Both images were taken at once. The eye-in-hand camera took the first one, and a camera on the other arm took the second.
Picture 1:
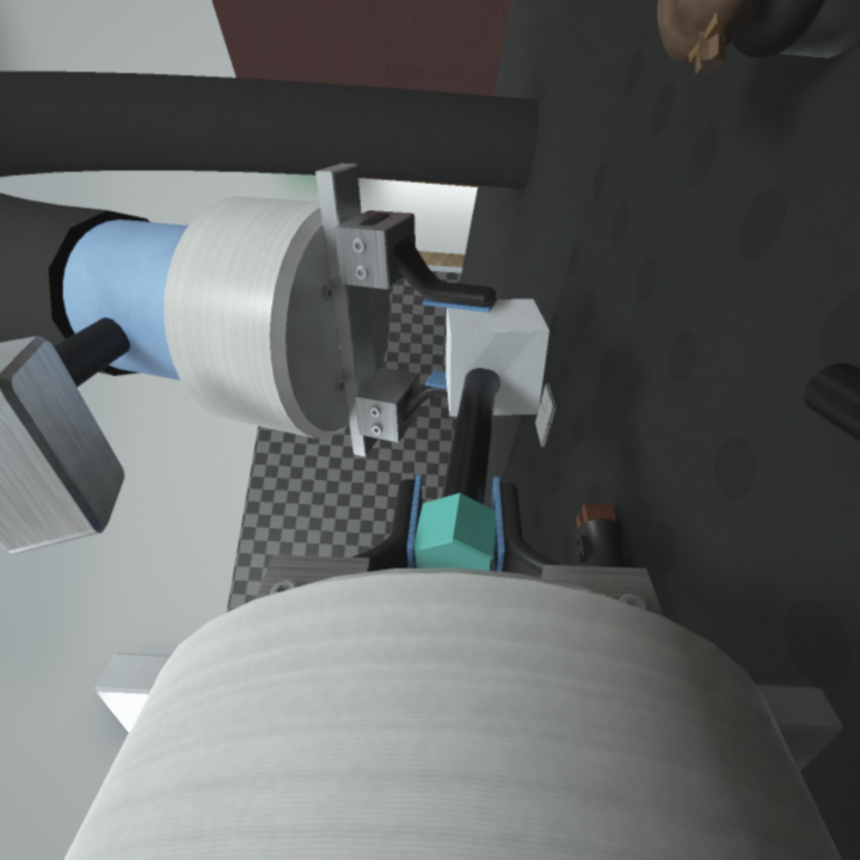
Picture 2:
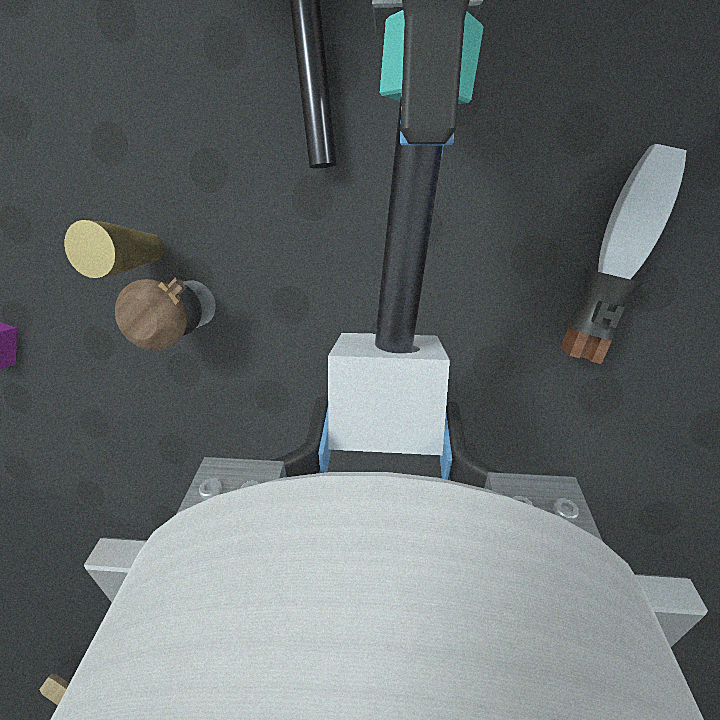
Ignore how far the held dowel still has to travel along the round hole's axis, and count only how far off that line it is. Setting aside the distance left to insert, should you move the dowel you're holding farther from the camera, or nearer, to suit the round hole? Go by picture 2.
Farther
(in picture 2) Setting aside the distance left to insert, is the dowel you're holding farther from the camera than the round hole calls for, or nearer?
Nearer
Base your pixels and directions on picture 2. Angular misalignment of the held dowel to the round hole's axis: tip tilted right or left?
Left
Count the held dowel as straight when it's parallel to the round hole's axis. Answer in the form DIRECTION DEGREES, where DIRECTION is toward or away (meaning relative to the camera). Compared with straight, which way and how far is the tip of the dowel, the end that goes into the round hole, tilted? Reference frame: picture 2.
away 10.5
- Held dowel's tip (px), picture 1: (480, 381)
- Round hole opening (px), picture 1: (483, 384)
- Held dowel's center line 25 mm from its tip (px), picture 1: (472, 435)
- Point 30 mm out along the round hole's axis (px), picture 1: (496, 443)
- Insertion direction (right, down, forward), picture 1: [-0.02, -0.58, 0.81]
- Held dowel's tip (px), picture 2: (393, 345)
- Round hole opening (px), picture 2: (399, 348)
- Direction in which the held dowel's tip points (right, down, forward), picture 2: [-0.08, 0.90, 0.44]
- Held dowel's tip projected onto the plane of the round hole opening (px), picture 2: (393, 349)
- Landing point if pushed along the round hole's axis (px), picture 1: (480, 379)
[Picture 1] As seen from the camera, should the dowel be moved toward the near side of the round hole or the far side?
far
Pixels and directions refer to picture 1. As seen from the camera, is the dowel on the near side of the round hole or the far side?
near
